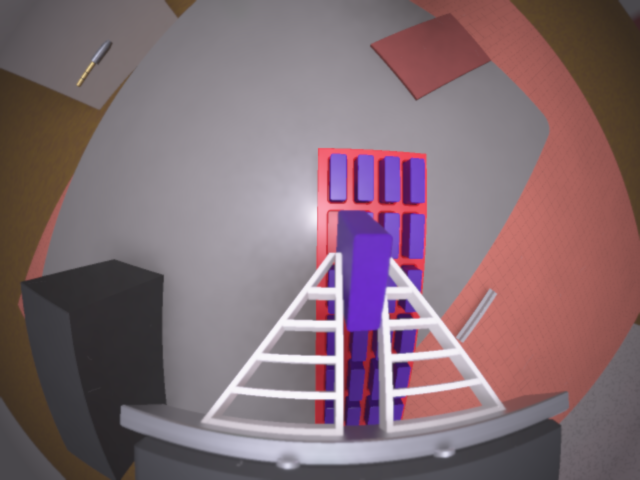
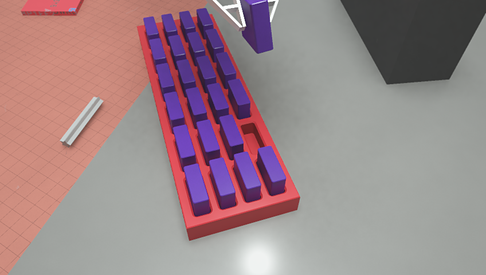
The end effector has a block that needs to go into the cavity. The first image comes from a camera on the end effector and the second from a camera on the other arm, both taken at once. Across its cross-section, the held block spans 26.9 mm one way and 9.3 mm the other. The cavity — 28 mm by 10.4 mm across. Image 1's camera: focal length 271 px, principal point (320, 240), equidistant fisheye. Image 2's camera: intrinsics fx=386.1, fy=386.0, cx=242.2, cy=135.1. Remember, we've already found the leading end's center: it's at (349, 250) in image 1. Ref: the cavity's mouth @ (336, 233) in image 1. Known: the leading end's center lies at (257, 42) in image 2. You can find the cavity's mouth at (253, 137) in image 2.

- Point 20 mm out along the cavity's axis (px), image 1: (338, 236)
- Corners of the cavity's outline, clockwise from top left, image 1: (328, 210), (345, 211), (344, 256), (327, 256)
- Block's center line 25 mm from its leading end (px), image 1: (368, 286)
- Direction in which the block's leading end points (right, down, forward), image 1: [-0.08, -0.32, 0.94]
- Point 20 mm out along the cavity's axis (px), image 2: (254, 117)
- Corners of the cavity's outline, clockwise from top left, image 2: (239, 124), (253, 121), (267, 150), (252, 154)
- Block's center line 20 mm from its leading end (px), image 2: (252, 5)
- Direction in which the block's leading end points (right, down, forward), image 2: [0.15, 0.78, 0.61]
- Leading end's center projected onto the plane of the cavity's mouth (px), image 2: (252, 136)
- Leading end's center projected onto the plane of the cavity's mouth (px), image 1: (337, 234)

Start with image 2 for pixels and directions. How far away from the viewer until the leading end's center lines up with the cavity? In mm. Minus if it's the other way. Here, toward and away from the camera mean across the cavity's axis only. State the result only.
0

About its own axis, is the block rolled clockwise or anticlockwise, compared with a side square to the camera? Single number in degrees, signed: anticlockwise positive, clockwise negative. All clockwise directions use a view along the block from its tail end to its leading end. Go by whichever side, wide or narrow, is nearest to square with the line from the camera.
15

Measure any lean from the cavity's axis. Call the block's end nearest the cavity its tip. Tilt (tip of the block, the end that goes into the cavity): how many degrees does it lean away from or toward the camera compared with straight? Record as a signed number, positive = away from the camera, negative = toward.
-11°
